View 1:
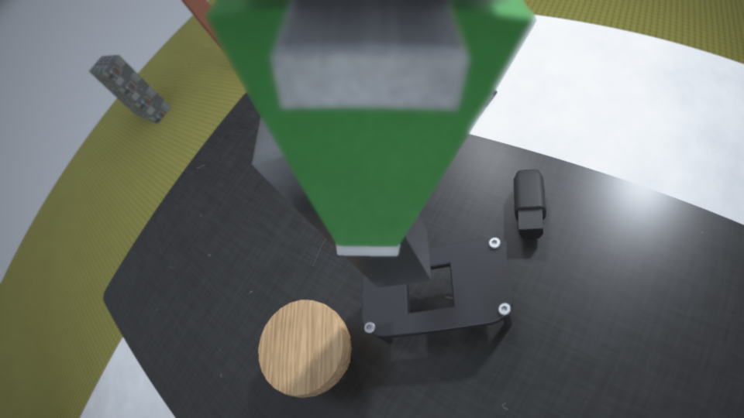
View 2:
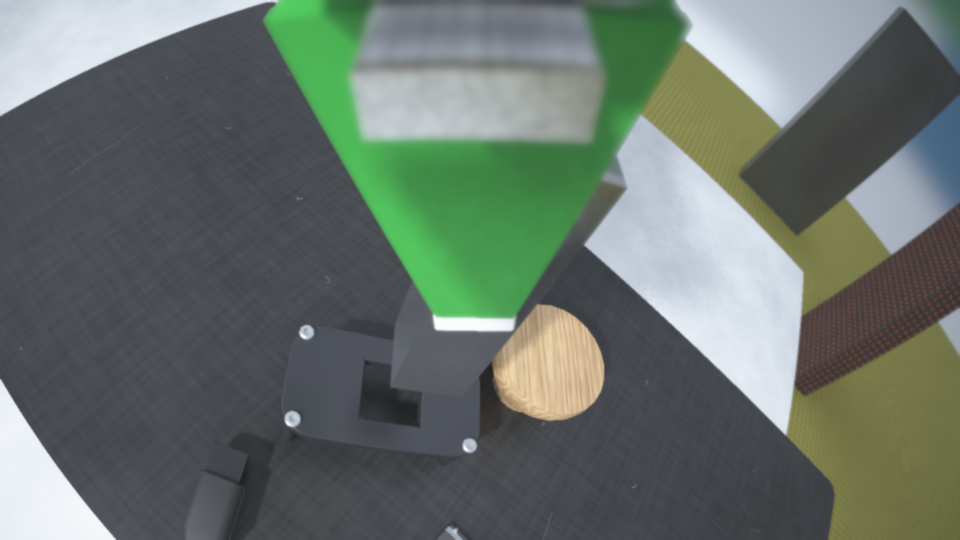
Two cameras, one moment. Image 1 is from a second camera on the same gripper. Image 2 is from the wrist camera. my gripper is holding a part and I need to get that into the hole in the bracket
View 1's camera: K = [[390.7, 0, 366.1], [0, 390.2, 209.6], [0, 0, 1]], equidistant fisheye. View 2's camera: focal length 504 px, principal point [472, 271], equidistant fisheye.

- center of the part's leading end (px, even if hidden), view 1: [403, 259]
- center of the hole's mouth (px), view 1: [428, 287]
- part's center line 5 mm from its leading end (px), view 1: [400, 256]
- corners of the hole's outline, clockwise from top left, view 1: [405, 270], [449, 262], [453, 306], [407, 313]
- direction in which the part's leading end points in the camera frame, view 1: [0.32, 0.46, 0.83]
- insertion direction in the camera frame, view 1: [0.39, 0.49, 0.78]
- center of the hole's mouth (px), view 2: [393, 392]
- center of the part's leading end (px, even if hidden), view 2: [426, 361]
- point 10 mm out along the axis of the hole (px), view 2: [399, 385]
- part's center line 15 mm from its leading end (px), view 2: [438, 341]
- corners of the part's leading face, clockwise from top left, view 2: [397, 328], [457, 338], [457, 394], [393, 386]
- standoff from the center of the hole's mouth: 39.6 mm
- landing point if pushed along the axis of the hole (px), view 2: [397, 395]
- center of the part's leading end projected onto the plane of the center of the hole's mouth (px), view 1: [424, 286]

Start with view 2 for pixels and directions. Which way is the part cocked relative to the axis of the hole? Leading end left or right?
right

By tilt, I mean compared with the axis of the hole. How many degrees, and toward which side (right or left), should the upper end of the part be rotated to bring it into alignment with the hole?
4° to the right

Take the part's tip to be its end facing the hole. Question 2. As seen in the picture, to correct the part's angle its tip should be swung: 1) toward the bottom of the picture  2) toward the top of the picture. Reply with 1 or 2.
2

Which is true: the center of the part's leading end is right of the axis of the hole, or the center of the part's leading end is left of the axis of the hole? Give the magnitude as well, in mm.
2.0 mm right

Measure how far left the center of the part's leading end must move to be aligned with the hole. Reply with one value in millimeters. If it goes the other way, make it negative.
2.0

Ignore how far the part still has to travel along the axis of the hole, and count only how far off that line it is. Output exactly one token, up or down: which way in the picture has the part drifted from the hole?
down

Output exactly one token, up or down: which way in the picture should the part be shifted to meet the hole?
up

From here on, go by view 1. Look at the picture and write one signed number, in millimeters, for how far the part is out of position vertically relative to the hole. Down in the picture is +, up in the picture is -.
-0.9 mm
